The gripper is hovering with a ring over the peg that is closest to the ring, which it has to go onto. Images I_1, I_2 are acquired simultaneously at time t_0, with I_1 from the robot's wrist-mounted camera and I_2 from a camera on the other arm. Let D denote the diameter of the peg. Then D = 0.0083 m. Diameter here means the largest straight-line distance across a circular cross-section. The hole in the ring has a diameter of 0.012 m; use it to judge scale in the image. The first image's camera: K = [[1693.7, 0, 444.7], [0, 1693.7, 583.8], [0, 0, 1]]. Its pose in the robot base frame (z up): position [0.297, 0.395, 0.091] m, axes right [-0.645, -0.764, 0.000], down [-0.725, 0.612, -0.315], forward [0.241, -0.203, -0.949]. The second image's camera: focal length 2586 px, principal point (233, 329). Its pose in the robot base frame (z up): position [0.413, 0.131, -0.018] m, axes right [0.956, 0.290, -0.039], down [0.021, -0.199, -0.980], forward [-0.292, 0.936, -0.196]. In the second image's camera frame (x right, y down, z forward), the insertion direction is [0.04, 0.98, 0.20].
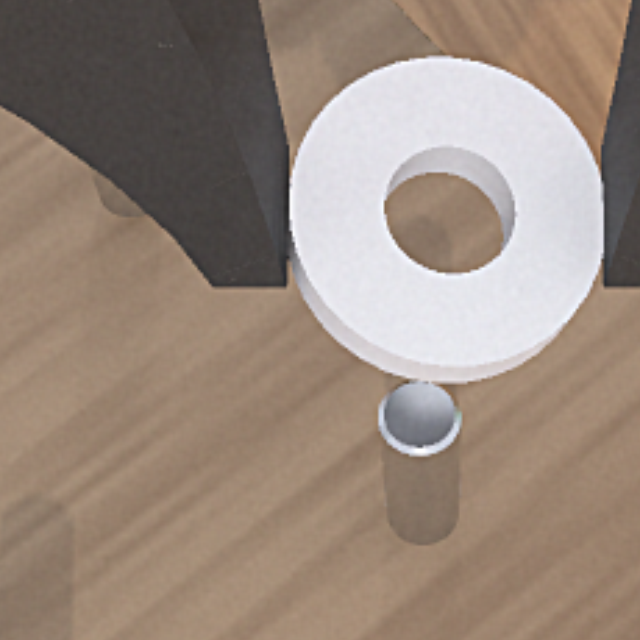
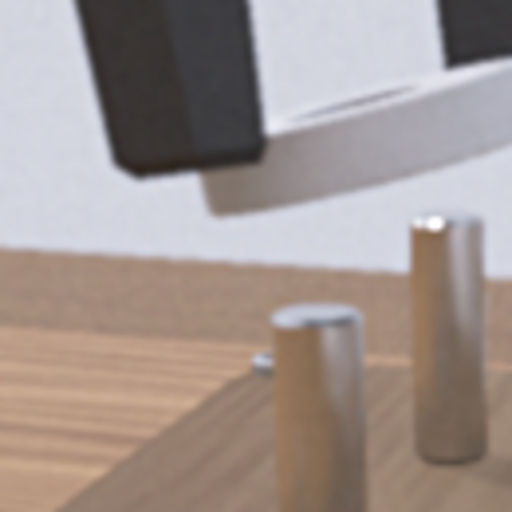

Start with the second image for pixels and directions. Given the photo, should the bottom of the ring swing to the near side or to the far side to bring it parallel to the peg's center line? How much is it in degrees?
3° to the far side
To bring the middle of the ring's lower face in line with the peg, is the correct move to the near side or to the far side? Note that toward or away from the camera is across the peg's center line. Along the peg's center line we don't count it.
far side
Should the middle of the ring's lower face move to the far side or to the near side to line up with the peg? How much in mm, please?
11.1 mm to the far side
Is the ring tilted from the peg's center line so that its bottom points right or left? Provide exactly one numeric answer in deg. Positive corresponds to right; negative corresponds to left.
13
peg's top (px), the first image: (419, 414)
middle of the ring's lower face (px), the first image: (440, 233)
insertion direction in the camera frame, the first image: [0.00, 0.32, 0.95]
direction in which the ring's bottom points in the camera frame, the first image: [-0.15, 0.14, 0.98]
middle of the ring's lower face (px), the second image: (372, 172)
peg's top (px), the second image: (316, 312)
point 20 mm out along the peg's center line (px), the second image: (309, 92)
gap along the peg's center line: 14.1 mm
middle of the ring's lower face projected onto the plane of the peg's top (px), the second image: (376, 334)
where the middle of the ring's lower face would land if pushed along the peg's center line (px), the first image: (440, 304)
